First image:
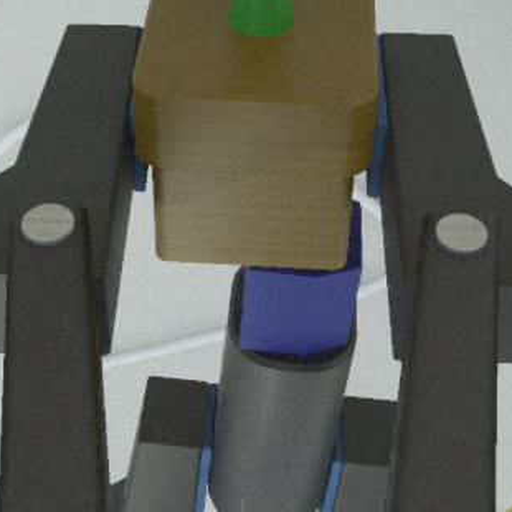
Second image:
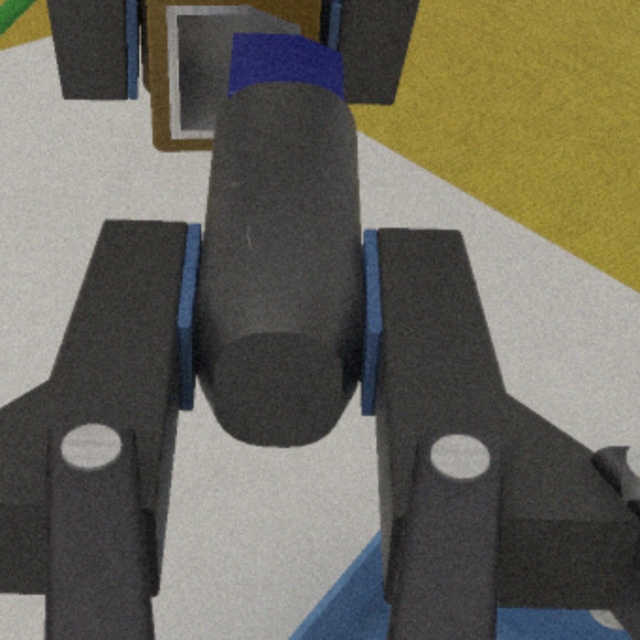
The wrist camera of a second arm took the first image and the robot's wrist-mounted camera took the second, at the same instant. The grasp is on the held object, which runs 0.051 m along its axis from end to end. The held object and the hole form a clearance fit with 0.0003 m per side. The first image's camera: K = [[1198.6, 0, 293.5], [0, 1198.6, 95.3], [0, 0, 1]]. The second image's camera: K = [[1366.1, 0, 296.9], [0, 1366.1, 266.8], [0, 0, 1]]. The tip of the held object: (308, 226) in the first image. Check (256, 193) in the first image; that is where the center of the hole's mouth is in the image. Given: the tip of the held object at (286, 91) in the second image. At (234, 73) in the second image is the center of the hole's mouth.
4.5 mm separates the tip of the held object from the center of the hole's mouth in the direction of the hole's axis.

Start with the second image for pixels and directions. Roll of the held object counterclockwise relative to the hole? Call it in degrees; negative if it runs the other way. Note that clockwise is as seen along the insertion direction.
0

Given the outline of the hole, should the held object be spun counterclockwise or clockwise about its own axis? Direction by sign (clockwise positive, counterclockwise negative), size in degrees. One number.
0

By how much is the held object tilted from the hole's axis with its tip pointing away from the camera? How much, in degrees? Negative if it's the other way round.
2

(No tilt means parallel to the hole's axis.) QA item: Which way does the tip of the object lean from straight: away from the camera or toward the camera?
The tip leans 2° away from the camera.

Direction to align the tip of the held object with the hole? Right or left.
left

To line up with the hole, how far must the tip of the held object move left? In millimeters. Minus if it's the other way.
6

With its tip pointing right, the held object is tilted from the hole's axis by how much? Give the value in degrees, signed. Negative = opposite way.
4
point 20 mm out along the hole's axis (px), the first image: (252, 313)
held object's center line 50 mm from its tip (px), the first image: (262, 488)
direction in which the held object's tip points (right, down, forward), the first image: [0.12, -0.80, -0.59]
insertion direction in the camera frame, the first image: [0.04, -0.79, -0.61]
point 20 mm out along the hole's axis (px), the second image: (240, 172)
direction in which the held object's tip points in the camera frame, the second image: [0.01, -0.63, 0.78]
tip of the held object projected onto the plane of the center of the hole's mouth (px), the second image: (284, 71)
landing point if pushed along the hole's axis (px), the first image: (309, 197)

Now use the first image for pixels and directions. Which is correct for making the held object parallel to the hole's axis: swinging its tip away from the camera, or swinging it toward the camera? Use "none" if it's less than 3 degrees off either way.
none
